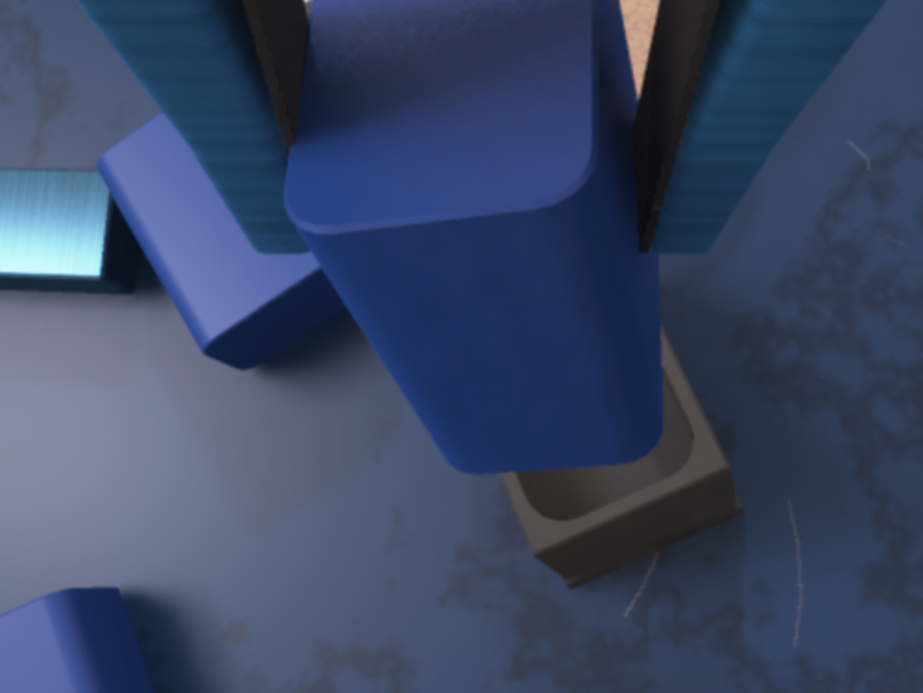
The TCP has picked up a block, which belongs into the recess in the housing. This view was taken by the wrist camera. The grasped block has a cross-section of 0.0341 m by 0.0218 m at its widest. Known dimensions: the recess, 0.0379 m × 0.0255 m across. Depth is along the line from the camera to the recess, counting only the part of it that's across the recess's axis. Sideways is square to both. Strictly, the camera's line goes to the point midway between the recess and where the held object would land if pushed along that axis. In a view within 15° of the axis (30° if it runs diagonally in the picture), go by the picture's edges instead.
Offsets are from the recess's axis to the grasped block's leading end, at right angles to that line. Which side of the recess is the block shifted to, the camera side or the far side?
The camera side, 10.3 mm.

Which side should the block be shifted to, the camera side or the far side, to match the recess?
The far side, 10.3 mm.

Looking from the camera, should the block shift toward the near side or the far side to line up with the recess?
Far side

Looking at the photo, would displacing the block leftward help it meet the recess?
Yes

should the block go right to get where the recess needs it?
no

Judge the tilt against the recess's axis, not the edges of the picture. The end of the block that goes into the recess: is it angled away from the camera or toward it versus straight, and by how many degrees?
Toward the camera, 12°

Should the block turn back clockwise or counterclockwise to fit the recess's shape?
counterclockwise

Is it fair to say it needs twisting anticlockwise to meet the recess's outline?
Yes

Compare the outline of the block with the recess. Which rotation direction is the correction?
Counterclockwise
